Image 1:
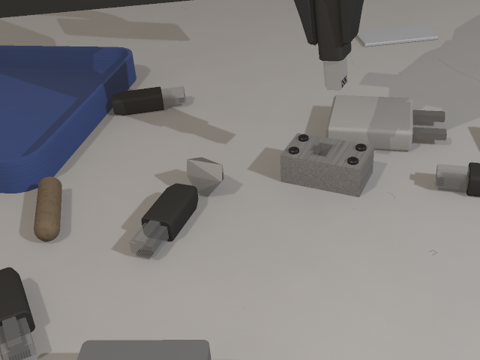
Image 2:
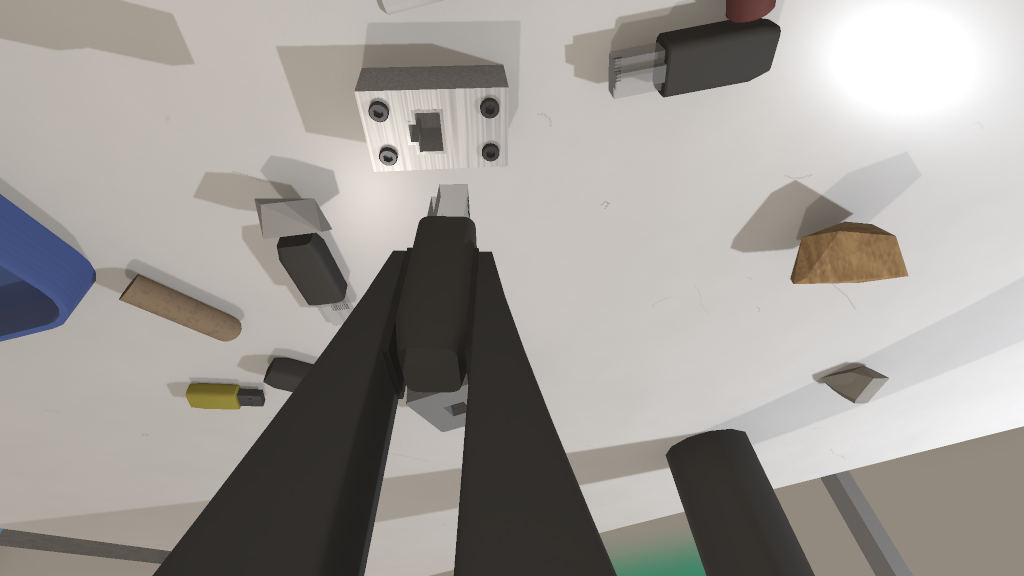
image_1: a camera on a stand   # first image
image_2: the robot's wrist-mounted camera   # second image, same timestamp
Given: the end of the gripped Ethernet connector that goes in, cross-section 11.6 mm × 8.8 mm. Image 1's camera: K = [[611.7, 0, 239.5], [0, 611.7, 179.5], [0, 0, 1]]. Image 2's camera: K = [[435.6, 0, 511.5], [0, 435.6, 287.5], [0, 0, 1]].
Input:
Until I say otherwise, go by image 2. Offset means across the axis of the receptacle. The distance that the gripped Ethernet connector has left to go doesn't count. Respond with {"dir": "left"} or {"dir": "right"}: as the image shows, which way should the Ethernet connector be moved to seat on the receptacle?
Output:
{"dir": "left"}
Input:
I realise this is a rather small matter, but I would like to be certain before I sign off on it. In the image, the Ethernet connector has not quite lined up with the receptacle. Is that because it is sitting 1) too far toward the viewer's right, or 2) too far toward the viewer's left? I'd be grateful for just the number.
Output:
1
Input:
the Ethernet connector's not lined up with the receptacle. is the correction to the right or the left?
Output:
to the left
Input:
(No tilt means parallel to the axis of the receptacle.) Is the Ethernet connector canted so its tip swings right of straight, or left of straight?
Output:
Right
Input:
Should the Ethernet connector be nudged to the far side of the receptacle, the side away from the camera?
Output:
Yes
